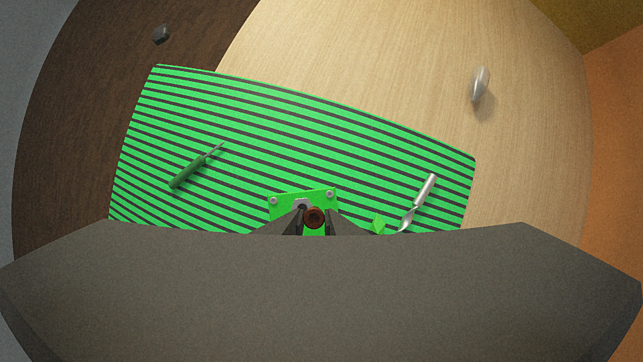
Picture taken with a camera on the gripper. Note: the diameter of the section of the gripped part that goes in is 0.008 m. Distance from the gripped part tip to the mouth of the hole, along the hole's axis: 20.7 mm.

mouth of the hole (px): (302, 208)
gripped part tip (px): (315, 211)
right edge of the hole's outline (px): (307, 208)
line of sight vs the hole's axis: 6.6°
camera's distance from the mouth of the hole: 19.1 cm
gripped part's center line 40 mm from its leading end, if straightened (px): (313, 218)
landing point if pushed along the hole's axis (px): (315, 208)
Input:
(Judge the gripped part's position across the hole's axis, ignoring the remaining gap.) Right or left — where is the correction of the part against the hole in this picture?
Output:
Left
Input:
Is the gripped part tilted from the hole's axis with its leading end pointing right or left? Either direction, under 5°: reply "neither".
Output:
neither
